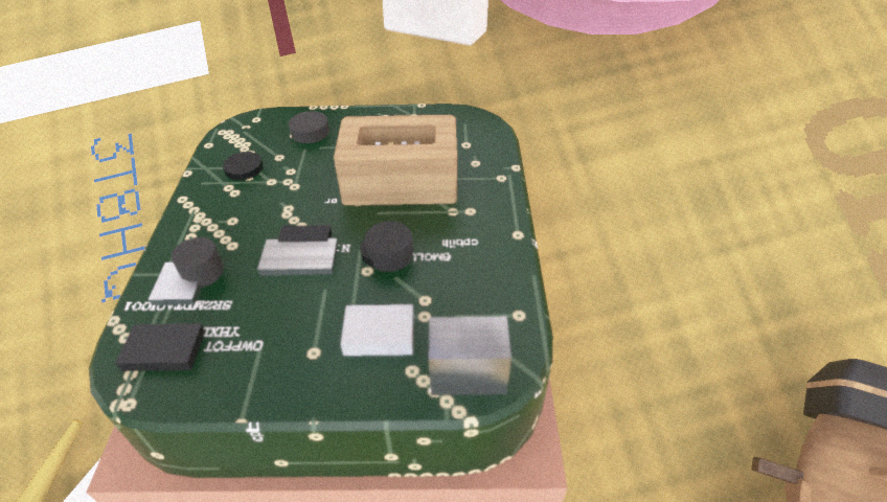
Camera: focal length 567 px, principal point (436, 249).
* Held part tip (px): (435, 31)
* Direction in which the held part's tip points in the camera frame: [0.00, 0.74, 0.67]
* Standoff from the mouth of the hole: 19.9 mm
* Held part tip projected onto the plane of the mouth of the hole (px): (438, 171)

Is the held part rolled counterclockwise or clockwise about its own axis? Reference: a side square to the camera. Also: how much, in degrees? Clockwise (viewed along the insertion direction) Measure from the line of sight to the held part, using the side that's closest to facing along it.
Clockwise, 26 deg

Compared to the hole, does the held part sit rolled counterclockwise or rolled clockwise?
Clockwise

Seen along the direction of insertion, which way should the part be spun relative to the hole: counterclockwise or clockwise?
It should be spun counterclockwise.

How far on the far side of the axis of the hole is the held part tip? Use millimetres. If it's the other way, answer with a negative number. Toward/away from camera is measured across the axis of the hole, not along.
-9.5

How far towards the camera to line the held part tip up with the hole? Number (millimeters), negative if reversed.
-9.5

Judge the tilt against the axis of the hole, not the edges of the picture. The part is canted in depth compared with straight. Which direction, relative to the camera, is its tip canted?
Toward the camera

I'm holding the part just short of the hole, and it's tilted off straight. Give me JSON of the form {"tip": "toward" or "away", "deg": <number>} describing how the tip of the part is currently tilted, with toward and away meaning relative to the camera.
{"tip": "toward", "deg": 3}
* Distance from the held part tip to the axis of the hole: 11.1 mm
